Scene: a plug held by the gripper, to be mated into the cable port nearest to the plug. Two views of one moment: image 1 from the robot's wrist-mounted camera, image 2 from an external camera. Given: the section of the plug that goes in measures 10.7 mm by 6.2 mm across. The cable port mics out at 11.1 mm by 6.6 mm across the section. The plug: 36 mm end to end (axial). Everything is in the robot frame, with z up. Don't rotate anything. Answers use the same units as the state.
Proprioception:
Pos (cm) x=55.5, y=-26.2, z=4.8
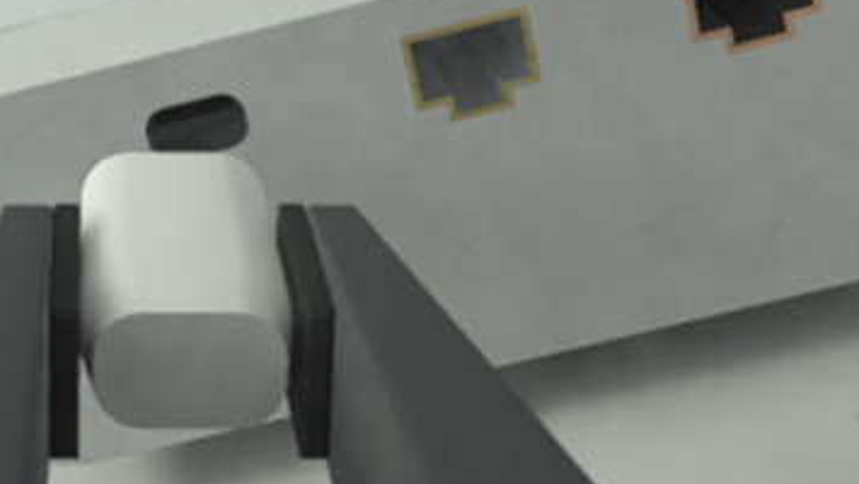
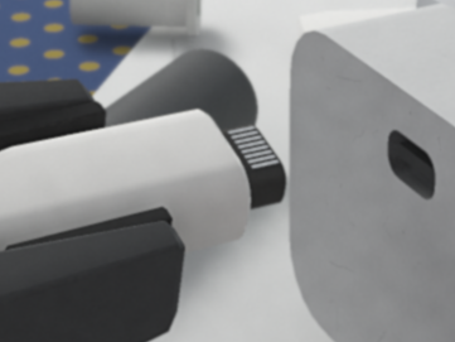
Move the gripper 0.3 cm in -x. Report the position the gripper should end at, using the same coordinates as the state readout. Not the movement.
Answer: x=55.2, y=-26.2, z=4.8
